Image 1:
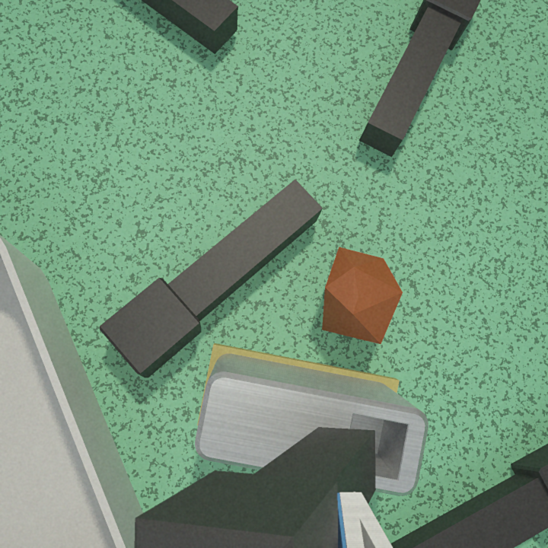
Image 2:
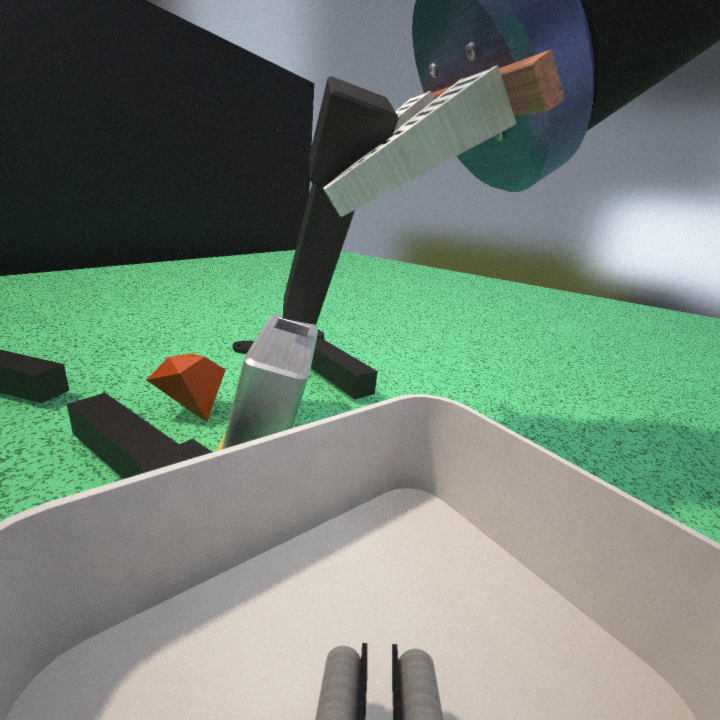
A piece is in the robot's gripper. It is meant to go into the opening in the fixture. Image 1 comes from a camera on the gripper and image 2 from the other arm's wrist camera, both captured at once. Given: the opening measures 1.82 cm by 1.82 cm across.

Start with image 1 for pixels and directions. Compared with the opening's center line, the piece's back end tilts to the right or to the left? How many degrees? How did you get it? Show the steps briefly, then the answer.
Leading end at (346,457)
50 mm back along its center line: (302,508)
If it were straight, that would be at (385,526)
The difference has a component of 80.6 px to the left
At about 4.62 px/mm, that's 80.6 / 4.62 = 17.4 mm
Its back end leans asin(17.4 / 50) = 20° that way, so its leading end points to the right
Final answer: left, 20°
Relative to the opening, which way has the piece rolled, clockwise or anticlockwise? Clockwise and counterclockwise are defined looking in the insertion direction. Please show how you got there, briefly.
Across its leading end, its midline runs from (318,455) to (375,459)
Matched to the opening, that would run from (319,449) to (374,465)
So it's rolled about 12° anticlockwise
Final answer: anticlockwise
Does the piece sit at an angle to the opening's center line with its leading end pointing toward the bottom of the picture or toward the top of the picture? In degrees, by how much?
down, 3°
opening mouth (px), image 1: (375,447)
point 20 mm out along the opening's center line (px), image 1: (390,466)
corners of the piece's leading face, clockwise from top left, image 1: (318,426), (375,430), (375,489), (318,484)
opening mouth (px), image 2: (292,327)
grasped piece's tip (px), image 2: (299,311)
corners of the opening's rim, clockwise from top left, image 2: (279,317), (309,327), (306,337), (273,327)
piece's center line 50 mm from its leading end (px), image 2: (325,223)
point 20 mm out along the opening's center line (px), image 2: (302,293)
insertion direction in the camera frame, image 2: [-0.32, 0.88, 0.35]
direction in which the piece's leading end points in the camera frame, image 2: [-0.32, 0.68, 0.66]
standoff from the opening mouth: 13.5 mm
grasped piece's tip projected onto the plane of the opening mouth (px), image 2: (292,334)
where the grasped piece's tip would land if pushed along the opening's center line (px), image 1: (339,445)
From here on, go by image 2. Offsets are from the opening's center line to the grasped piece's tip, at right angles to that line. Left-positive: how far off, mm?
-1.2 mm
